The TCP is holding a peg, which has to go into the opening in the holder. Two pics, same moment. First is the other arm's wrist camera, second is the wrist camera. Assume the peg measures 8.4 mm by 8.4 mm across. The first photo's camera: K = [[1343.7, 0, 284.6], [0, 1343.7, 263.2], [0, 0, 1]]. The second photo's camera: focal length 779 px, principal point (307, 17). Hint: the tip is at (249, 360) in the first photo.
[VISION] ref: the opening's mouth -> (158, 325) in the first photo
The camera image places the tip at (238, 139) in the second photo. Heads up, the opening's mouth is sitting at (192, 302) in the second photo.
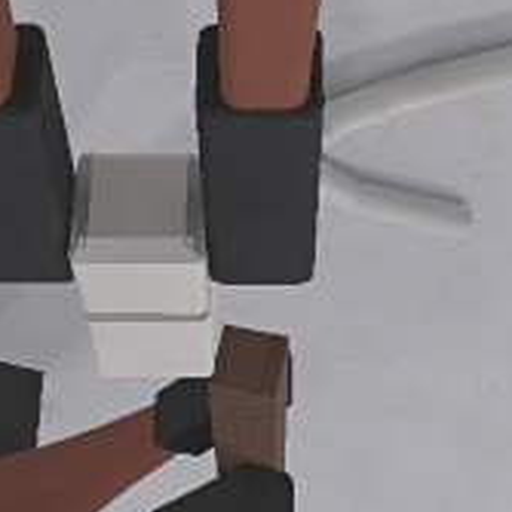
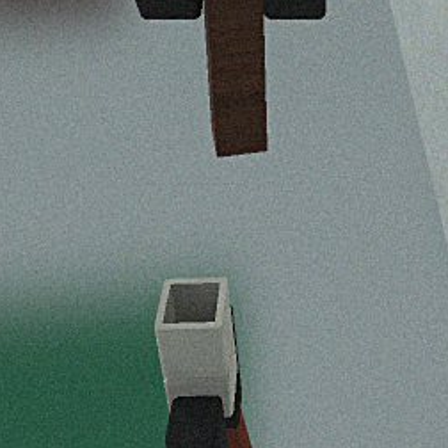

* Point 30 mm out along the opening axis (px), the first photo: (175, 440)
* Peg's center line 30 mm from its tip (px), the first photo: (251, 445)
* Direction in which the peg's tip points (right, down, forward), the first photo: [0.01, -0.47, -0.88]
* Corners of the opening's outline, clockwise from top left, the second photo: (170, 284), (220, 282), (214, 321), (162, 323)
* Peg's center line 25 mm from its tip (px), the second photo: (232, 6)
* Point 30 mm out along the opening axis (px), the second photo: (171, 163)
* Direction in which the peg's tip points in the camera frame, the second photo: [0.00, 0.90, 0.44]
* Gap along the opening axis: 27.8 mm
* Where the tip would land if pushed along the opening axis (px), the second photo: (250, 264)
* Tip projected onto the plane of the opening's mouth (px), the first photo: (246, 243)

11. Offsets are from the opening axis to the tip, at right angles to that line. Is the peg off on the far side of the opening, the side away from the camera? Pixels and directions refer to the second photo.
Yes

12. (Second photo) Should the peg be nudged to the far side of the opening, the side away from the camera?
No

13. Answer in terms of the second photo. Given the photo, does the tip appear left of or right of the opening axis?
Right

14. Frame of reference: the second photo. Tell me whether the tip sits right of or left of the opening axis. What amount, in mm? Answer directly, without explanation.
Right, 11.2 mm

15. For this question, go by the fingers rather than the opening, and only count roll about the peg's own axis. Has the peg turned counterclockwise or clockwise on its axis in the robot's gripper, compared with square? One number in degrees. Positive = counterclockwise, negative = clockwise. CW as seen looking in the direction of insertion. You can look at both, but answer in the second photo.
12

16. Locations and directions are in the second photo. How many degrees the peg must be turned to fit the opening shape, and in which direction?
12° clockwise

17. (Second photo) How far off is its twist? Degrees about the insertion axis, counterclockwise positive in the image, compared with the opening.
+12
